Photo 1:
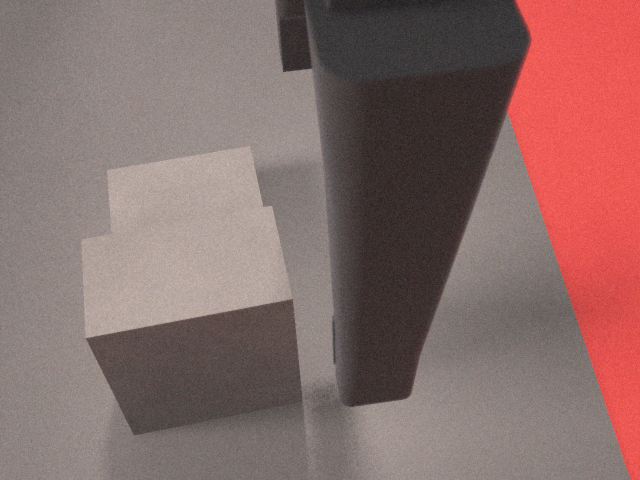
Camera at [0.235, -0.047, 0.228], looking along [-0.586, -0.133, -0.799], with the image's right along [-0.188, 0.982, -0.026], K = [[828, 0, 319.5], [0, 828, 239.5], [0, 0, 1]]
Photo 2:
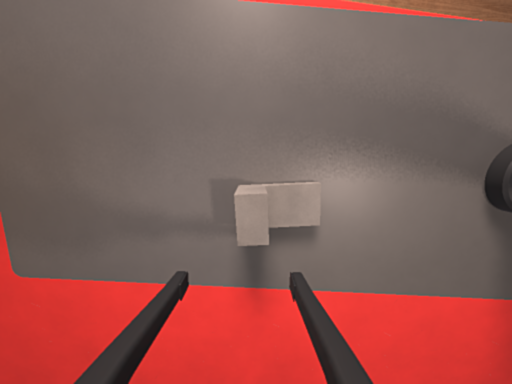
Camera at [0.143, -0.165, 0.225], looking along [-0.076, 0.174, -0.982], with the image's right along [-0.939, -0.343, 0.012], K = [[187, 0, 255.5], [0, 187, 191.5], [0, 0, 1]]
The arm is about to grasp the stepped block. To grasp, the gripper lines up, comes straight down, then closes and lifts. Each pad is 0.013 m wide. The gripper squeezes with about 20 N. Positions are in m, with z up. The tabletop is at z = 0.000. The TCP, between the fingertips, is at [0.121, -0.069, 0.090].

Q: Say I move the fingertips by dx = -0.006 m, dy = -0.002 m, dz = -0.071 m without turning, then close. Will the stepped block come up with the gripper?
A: No

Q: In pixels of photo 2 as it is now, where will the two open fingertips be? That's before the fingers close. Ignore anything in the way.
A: [215, 239] and [283, 240]

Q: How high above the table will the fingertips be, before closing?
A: 0.019 m
